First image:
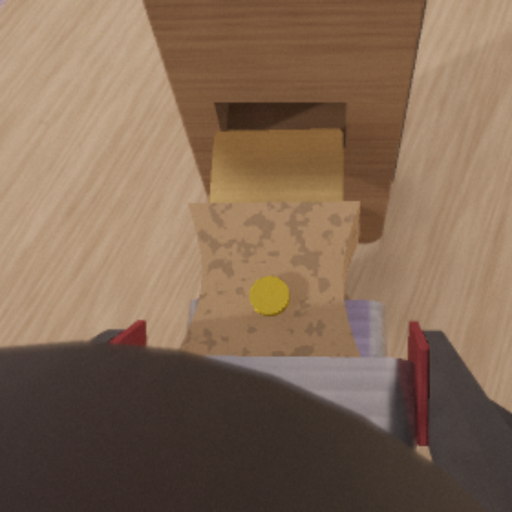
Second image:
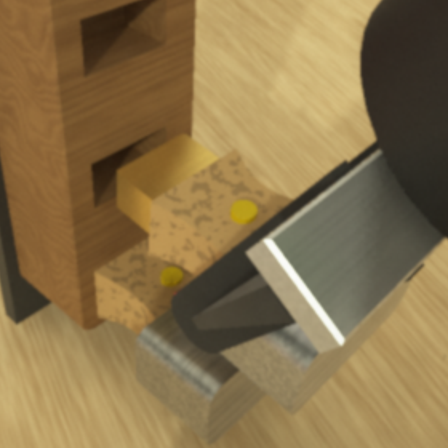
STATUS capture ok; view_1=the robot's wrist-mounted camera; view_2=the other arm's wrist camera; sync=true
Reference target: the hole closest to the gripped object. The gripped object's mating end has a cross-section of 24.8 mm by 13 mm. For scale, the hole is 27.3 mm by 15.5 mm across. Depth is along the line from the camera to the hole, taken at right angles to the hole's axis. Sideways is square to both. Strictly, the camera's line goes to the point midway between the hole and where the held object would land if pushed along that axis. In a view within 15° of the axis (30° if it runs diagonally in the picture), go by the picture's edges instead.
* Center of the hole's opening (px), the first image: (283, 125)
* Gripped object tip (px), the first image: (281, 145)
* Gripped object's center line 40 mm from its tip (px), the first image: (274, 341)
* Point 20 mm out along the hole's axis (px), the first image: (279, 207)
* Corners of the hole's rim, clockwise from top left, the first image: (213, 102), (349, 101), (346, 147), (224, 147)
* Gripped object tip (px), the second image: (149, 167)
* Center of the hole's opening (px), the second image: (131, 166)
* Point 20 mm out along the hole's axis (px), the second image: (179, 198)
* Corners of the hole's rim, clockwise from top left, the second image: (91, 164), (166, 126), (166, 168), (94, 208)
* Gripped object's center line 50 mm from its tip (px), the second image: (286, 273)
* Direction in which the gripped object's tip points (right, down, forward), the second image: [-0.74, -0.53, 0.41]
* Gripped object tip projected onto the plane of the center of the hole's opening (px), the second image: (131, 156)
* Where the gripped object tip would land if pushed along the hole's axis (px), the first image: (283, 115)
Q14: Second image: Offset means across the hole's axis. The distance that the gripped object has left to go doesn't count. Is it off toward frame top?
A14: Yes
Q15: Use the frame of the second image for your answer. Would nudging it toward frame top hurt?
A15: Yes
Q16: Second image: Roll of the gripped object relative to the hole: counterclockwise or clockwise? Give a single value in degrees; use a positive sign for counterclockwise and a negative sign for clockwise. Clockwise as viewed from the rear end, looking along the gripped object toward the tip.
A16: 2
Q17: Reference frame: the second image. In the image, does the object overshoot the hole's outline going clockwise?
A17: No.
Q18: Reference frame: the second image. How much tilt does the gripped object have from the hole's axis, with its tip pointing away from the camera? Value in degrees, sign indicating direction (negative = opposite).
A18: -5
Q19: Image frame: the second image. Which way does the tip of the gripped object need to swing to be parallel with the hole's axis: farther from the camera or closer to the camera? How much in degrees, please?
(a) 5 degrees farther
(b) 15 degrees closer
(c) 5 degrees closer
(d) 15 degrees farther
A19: a
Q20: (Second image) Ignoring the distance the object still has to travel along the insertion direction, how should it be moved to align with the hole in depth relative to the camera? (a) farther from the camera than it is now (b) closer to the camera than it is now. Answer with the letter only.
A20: a
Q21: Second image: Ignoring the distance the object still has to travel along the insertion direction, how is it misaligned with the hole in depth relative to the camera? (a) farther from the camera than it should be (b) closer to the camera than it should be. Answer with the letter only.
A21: b
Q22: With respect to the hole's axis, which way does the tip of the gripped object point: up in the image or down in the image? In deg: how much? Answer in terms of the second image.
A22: Up, 4 degrees
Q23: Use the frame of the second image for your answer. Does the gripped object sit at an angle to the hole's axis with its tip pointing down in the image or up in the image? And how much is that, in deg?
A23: Up, 4 degrees
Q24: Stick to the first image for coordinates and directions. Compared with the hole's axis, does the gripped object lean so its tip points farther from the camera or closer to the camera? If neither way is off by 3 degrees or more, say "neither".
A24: Closer
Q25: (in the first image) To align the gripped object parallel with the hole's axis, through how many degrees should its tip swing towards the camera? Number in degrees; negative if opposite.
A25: -6
